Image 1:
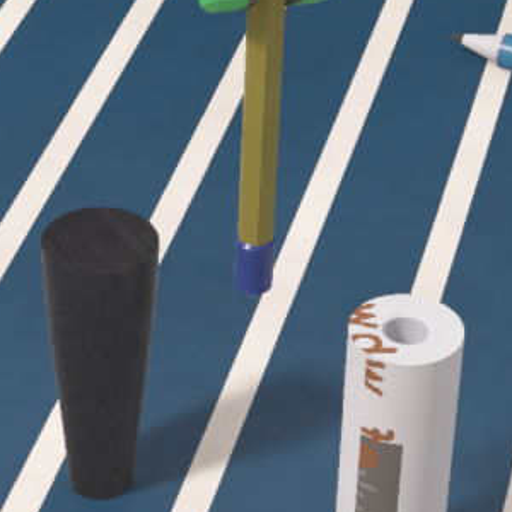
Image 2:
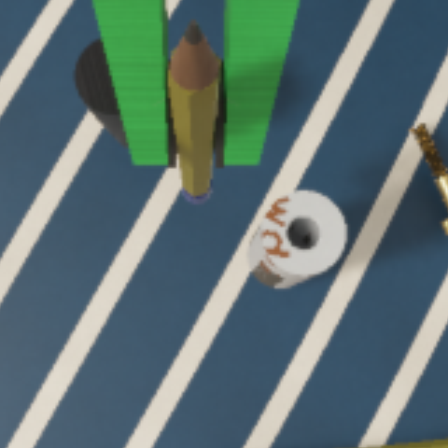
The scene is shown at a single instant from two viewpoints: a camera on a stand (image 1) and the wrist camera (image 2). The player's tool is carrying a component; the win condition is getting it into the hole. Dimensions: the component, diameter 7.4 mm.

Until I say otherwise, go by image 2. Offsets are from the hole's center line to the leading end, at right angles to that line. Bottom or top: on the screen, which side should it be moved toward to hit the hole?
bottom
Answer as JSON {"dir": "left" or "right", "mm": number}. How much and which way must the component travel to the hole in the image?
{"dir": "right", "mm": 28.7}
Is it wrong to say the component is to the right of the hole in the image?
Yes
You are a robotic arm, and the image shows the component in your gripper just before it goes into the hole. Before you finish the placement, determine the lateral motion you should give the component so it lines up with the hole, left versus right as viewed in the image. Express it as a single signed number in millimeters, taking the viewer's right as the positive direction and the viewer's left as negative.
+28.7 mm
